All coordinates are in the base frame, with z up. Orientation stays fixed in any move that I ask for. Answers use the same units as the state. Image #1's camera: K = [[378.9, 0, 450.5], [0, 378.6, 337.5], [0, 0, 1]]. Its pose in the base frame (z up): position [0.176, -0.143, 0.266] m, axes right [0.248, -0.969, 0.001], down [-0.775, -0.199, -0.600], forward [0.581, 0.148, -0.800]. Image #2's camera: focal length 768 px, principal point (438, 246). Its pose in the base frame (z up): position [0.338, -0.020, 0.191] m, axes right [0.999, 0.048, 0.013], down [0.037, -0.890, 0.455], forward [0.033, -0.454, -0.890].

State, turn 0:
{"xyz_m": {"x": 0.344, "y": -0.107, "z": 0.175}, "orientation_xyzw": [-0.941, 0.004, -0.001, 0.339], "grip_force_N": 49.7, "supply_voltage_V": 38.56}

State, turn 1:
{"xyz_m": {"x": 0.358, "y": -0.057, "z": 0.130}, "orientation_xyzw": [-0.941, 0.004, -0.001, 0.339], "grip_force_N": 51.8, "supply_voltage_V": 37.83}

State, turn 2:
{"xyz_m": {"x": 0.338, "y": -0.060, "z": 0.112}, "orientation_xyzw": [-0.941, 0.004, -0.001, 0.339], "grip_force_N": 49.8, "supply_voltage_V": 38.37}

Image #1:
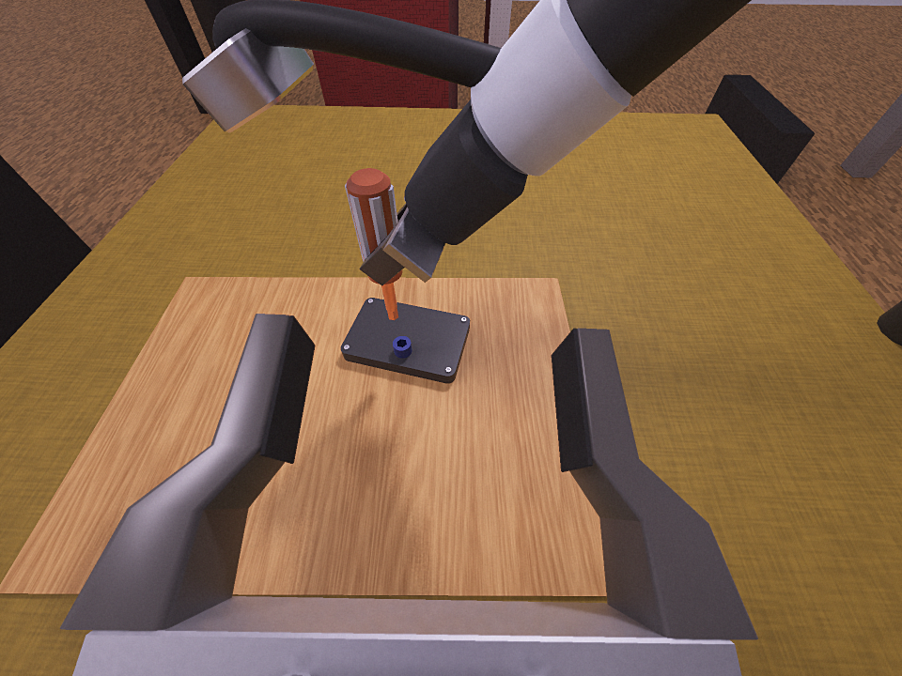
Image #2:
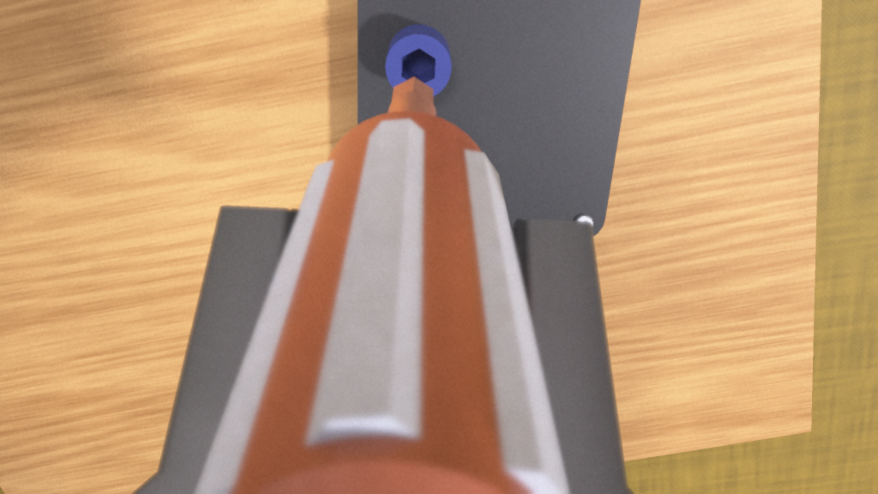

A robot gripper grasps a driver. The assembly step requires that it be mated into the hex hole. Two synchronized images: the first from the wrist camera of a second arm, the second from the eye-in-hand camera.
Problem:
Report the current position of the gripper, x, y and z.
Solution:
{"x": 0.338, "y": -0.060, "z": 0.112}
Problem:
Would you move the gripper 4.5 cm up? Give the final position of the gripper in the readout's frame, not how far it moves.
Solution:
{"x": 0.338, "y": -0.060, "z": 0.157}
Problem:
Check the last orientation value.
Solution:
[-0.941, 0.004, -0.001, 0.339]
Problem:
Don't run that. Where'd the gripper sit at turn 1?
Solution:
{"x": 0.358, "y": -0.057, "z": 0.130}
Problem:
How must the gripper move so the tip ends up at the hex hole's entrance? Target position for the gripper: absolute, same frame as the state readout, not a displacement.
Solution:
{"x": 0.339, "y": -0.063, "z": 0.079}
